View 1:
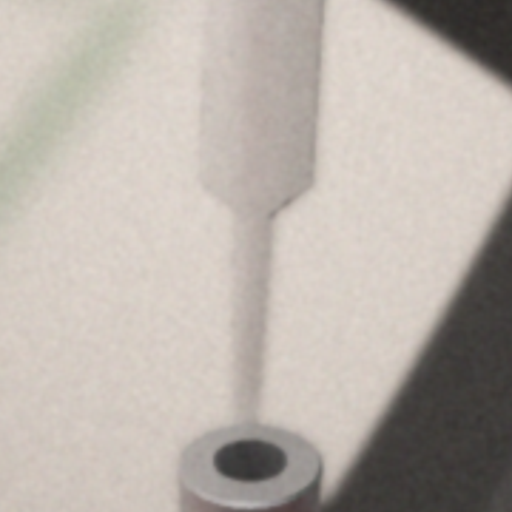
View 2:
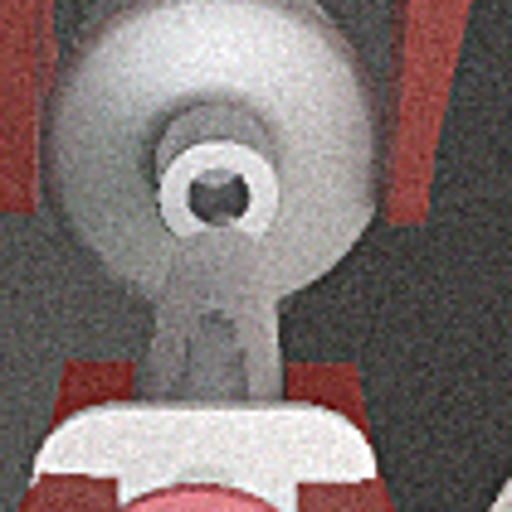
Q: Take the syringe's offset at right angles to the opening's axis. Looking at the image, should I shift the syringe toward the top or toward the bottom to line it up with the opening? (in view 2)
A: Shift it toward the top of the image.
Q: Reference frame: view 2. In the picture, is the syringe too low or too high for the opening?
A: It's too low in the picture.
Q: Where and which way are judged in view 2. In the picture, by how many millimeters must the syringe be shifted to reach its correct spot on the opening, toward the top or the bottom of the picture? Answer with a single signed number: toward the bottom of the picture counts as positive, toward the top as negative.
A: -3 mm
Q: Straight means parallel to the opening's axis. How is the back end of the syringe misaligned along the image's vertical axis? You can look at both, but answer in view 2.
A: Tilted up
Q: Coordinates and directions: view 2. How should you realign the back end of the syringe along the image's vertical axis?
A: Tilt it down
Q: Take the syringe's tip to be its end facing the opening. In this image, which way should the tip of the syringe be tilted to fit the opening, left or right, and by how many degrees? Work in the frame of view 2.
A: Left, 2 degrees
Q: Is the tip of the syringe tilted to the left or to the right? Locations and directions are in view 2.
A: The tip is tilted to the right.
